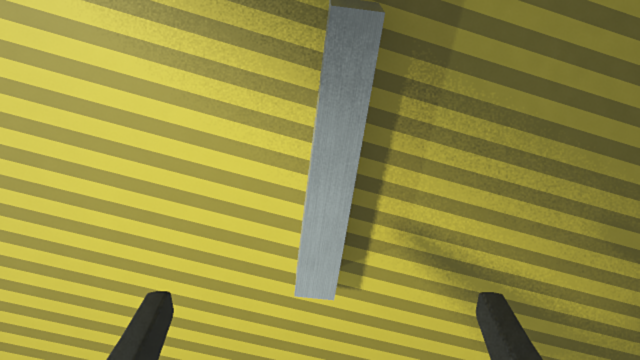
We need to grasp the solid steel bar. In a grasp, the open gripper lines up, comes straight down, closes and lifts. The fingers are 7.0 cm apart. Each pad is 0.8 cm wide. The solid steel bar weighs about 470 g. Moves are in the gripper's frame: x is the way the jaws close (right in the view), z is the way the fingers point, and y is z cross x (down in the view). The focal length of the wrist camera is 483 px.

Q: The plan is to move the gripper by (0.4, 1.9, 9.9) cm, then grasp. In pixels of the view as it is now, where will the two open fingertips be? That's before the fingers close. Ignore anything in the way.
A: (251, 175) and (415, 175)

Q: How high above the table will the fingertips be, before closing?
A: 1.8 cm

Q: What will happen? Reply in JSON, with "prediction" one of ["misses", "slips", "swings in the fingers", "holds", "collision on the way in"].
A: {"prediction": "holds"}
